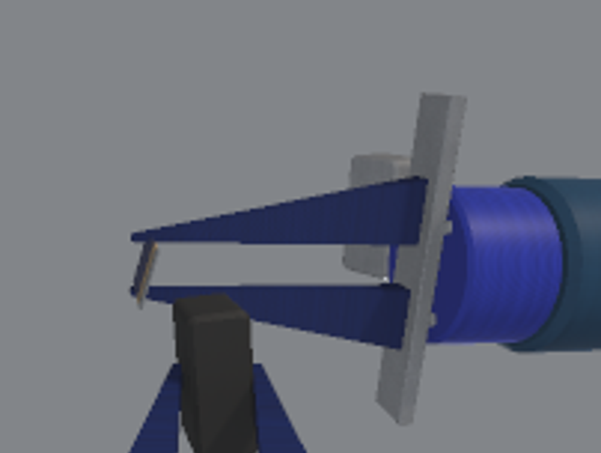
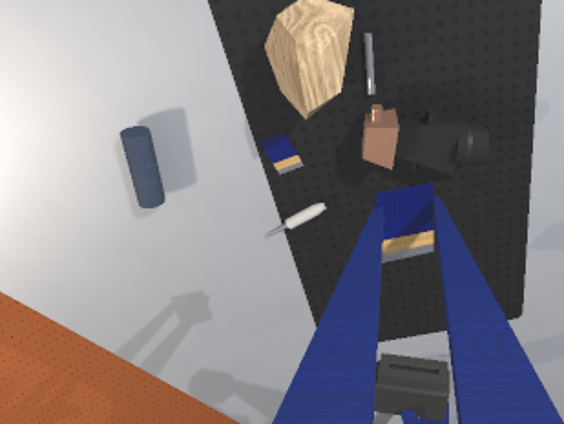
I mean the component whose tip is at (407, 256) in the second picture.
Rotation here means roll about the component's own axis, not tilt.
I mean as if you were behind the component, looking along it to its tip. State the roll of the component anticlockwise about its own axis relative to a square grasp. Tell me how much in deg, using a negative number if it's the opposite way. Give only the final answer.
14.2
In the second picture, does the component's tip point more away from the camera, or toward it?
Away
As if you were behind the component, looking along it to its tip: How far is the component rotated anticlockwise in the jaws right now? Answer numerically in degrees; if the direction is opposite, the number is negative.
14.2
